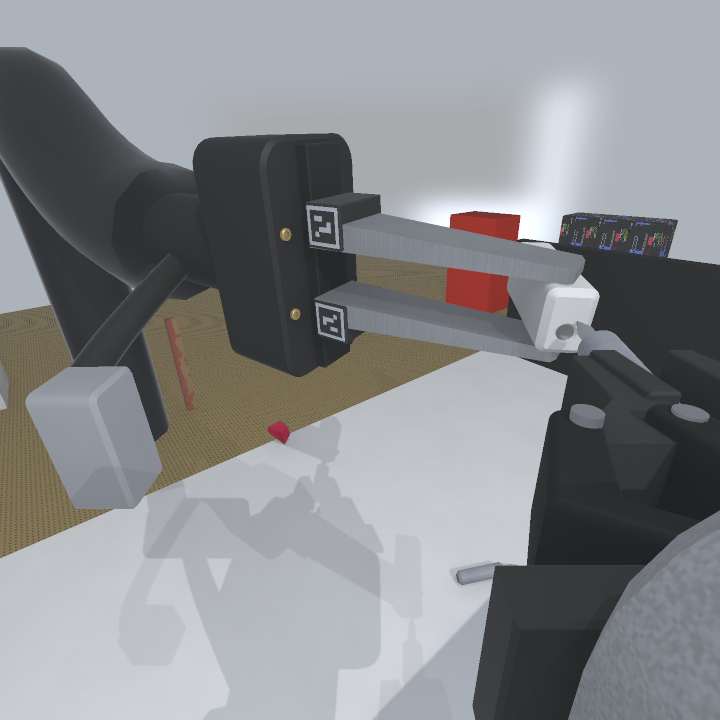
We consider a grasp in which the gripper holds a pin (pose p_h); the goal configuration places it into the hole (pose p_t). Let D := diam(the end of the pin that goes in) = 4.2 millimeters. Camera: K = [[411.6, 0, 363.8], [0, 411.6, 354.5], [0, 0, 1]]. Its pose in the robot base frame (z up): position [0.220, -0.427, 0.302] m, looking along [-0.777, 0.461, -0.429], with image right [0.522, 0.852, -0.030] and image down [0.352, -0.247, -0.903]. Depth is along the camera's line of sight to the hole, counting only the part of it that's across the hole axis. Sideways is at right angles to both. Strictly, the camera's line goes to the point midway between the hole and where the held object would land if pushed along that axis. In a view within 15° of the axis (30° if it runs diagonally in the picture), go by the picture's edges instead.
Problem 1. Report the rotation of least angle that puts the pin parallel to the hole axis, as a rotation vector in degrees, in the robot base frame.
[-1, 0, -2]

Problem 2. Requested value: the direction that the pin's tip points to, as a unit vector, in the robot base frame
[-0.80, 0.59, 0.09]

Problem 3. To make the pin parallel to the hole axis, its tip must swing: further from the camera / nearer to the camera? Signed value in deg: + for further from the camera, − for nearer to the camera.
1.8

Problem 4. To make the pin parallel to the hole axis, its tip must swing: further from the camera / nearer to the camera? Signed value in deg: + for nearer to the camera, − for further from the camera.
-1.8

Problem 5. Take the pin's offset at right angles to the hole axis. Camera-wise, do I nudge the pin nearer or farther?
farther

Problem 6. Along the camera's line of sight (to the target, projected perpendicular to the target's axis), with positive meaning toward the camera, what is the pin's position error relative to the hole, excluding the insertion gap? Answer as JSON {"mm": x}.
{"mm": 1.5}

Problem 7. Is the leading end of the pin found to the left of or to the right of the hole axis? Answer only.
Right

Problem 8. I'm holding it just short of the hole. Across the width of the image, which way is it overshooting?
To the right.

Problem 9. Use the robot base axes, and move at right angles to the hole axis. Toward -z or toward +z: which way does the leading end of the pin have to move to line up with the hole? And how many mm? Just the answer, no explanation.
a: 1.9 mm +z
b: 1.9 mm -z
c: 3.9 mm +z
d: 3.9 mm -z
d
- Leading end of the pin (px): (577, 322)
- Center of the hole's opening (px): (565, 333)
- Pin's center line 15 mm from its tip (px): (597, 347)
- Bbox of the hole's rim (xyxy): [556, 325, 574, 341]
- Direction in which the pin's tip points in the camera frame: [0.08, -0.51, 0.85]
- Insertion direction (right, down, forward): [0.11, -0.50, 0.86]
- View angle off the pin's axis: 34.0°
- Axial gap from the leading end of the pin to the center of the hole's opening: 0.2 mm
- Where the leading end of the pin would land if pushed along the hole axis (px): (577, 321)
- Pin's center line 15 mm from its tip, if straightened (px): (595, 346)
